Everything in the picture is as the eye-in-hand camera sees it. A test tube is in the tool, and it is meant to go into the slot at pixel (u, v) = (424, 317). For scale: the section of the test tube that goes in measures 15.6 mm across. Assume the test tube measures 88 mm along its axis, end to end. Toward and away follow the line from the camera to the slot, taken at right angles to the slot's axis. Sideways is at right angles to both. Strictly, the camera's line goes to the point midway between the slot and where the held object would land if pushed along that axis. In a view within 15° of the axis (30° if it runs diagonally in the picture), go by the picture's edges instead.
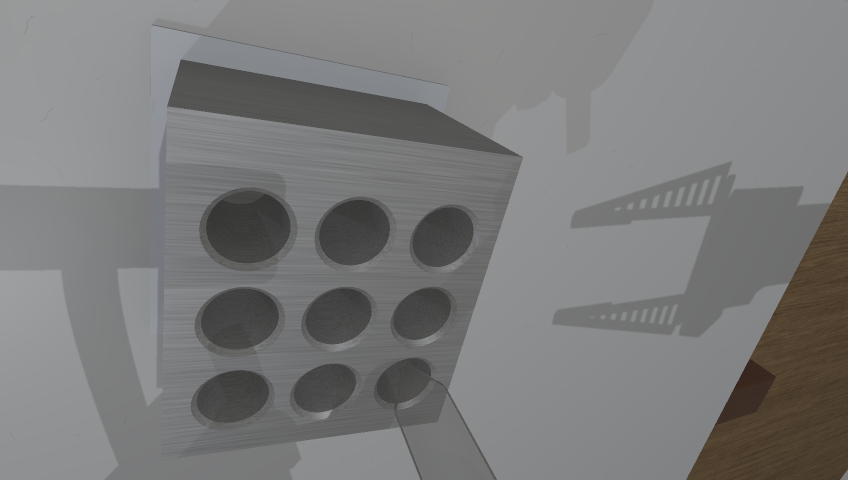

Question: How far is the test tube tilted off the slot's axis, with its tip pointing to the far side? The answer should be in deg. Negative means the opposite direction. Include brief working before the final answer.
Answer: Tip at (406, 369)
30 mm back along its center line: (443, 450)
If it were straight, that would be at (449, 451)
The difference has a component of 3.8 px to the near side
At about 2.42 px/mm, that's 3.8 / 2.42 = 1.6 mm
Its rear end leans asin(1.6 / 30) = 3° that way, so its tip points to the far side
So: 3
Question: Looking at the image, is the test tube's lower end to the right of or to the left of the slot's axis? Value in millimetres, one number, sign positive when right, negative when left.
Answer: -12.5
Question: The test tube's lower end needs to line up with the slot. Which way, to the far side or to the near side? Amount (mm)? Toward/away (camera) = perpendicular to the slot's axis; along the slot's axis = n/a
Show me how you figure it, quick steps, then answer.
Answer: Tip at (406, 369), slot at (424, 317)
Gap along the axis ≈ 6.5 mm
Pushed straight in, it lands at (398, 355)
Its miss has a component of 19.1 px to the far side
Scale that way ≈ 2.39 px/mm
Offset = 19.1 / 2.39 = 8.0 mm
So: Near side, 8.0 mm
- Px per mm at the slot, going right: 3.3
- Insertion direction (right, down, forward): [-0.37, -0.45, 0.82]
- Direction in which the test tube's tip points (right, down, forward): [-0.32, -0.42, 0.85]
